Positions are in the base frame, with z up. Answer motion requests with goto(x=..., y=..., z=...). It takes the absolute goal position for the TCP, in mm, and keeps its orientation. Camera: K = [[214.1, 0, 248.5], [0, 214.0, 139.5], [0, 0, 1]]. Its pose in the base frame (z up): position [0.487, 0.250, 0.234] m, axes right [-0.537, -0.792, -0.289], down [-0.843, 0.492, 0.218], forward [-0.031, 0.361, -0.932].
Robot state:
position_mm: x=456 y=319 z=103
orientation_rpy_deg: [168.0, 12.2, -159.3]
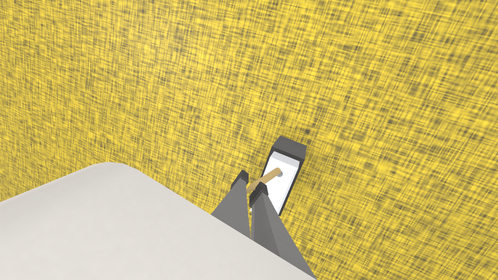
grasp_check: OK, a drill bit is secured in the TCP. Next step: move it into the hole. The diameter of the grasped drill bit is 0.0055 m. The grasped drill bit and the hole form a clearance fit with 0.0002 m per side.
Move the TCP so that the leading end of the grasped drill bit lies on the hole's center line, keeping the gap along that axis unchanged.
goto(x=453, y=320, z=103)
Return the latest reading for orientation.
[168.0, 12.2, -159.3]
